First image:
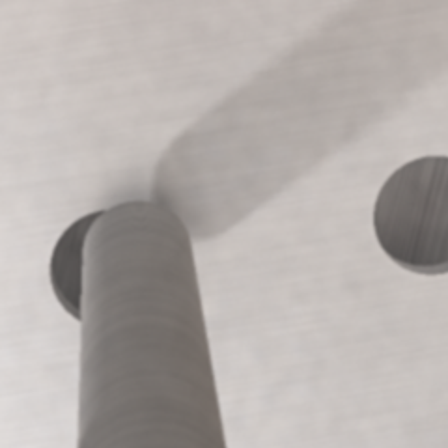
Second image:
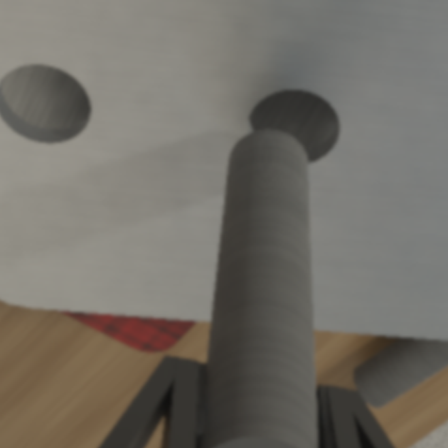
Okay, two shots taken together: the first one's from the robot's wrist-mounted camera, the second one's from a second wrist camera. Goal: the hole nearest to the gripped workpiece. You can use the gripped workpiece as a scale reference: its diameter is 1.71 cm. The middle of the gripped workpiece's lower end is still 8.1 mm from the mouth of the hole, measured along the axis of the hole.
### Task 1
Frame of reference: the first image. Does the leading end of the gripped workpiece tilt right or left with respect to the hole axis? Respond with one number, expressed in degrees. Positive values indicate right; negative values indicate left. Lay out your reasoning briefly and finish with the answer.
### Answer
Leading end at [137, 252]
50 mm back along its center line: [148, 404]
If it were straight, that would be at [139, 358]
The difference has a component of 8.6 px right
At about 8.24 px/mm, that's 8.6 / 8.24 = 1.0 mm
Its tail end leans asin(1.0 / 50) = 1° that way, so its leading end points left
Answer: -1
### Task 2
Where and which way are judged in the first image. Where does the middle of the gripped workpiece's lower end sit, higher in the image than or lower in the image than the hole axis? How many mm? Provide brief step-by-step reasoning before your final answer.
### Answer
Leading end at [137, 252], hole at [112, 270]
Gap along the axis ≈ 8.1 mm
Pushed straight in, it lands at [137, 239]
Its miss has a component of 30.3 px up in the image
Scale that way ≈ 5.95 px/mm
Offset = 30.3 / 5.95 = 5.1 mm
Answer: Higher, 5.1 mm
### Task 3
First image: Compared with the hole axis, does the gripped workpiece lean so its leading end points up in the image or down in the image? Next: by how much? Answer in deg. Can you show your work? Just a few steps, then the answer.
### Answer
Leading end at [137, 252]
50 mm back along its center line: [148, 404]
If it were straight, that would be at [139, 358]
The difference has a component of 47.4 px down in the image
At about 7.85 px/mm, that's 47.4 / 7.85 = 6.0 mm
Its tail end leans asin(6.0 / 50) = 7° that way, so its leading end points up in the image
Answer: Up, 7 degrees
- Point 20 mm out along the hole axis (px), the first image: [110, 306]
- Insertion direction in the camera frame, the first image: [-0.08, -0.16, 0.98]
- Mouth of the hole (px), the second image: [293, 128]
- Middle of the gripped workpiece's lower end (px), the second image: [268, 164]
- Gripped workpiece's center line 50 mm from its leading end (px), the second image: [262, 312]
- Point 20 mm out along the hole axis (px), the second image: [293, 185]
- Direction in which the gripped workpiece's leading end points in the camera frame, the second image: [-0.03, -0.46, 0.89]
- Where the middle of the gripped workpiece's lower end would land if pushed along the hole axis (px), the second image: [269, 142]
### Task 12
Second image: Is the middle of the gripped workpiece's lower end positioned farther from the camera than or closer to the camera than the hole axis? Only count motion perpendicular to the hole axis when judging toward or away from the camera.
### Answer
Farther
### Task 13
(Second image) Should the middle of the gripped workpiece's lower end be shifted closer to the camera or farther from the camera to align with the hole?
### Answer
Closer
